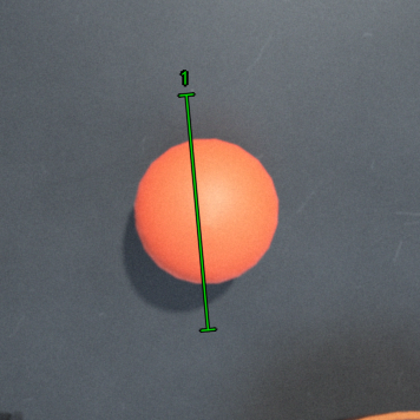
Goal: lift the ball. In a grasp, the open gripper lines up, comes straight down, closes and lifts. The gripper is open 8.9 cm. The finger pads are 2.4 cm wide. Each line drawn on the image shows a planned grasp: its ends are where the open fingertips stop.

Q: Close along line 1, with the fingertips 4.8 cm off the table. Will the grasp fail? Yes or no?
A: Yes
